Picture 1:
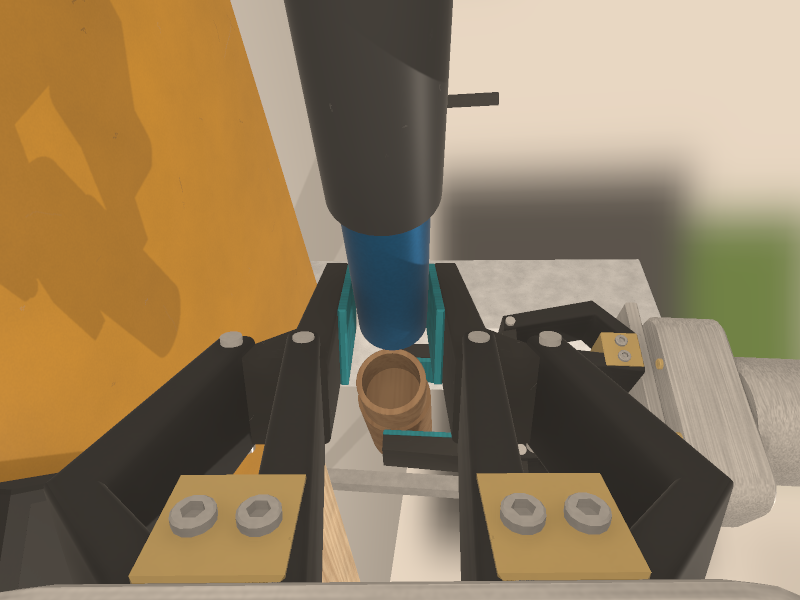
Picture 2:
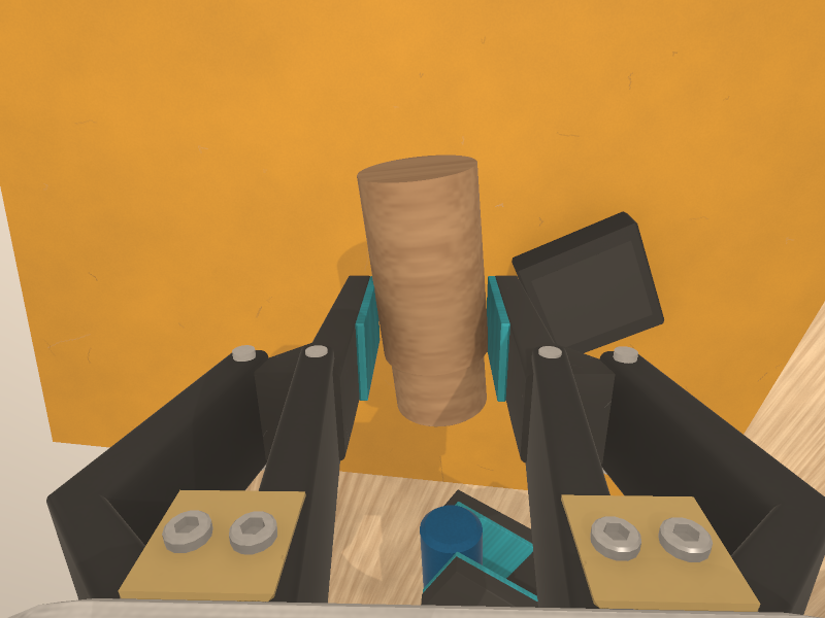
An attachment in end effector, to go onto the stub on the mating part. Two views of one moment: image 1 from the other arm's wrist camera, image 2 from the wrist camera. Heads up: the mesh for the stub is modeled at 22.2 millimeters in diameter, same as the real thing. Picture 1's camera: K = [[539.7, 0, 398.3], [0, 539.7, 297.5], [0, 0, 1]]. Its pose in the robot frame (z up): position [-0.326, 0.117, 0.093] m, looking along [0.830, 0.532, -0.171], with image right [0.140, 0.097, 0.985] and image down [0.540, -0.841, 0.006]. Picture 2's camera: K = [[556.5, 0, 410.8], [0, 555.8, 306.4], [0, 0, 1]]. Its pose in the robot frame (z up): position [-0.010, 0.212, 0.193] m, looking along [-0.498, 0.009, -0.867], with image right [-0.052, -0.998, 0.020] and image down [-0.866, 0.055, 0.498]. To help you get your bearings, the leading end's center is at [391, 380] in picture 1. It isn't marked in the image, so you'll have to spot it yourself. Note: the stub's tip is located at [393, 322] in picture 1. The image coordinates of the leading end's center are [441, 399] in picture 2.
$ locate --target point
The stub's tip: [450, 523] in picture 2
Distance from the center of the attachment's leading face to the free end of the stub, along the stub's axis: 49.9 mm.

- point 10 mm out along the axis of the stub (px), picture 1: [394, 337]
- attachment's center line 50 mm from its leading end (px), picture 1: [398, 416]
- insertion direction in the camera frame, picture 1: [-0.03, -0.54, -0.84]
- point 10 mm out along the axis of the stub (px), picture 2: [450, 501]
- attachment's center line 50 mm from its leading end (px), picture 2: [426, 253]
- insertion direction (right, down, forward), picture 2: [0.05, 0.92, 0.40]
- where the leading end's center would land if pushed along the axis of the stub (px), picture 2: [446, 517]
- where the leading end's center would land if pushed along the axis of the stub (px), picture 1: [384, 318]

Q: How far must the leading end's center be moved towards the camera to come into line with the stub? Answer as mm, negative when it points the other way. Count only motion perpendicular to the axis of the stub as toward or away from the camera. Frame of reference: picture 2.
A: 3

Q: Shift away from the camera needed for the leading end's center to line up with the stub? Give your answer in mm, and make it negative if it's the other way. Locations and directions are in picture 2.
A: -3

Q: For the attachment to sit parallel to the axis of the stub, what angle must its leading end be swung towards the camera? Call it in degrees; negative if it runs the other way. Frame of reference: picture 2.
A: 2

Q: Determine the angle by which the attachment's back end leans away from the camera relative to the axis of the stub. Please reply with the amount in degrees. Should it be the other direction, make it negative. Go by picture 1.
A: 3
